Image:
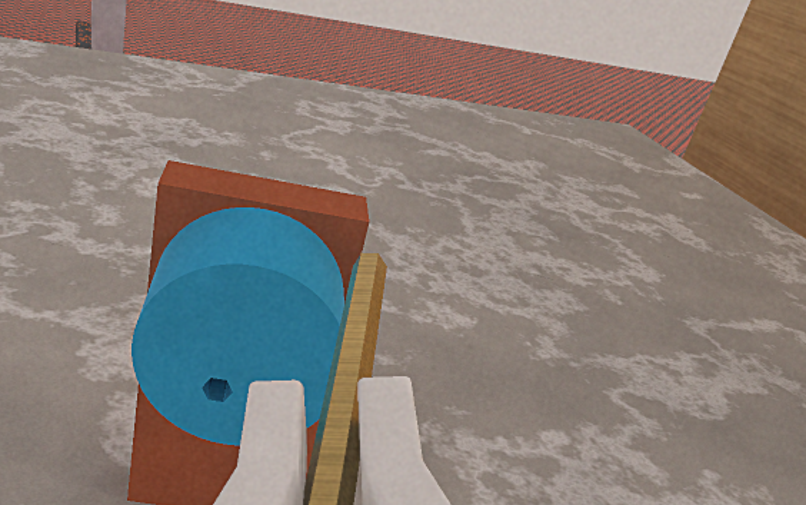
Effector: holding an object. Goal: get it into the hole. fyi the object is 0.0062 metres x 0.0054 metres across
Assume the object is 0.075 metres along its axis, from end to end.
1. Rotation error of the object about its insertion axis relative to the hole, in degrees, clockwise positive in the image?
-14
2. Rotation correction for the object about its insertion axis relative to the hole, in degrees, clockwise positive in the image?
+14
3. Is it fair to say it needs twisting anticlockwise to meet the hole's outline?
No
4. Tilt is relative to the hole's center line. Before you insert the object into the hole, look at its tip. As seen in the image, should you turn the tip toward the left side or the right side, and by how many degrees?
The left side, 8 degrees
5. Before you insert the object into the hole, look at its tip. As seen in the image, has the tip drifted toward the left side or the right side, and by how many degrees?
The right side, 8 degrees
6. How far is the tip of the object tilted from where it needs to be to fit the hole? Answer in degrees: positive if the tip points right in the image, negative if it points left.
+8°
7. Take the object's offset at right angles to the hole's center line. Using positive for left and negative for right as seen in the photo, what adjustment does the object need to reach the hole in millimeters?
+28.3 mm
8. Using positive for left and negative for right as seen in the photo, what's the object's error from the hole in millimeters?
-28.3 mm
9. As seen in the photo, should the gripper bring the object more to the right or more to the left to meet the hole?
It should bring it more to the left.
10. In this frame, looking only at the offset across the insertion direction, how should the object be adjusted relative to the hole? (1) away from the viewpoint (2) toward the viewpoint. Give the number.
1
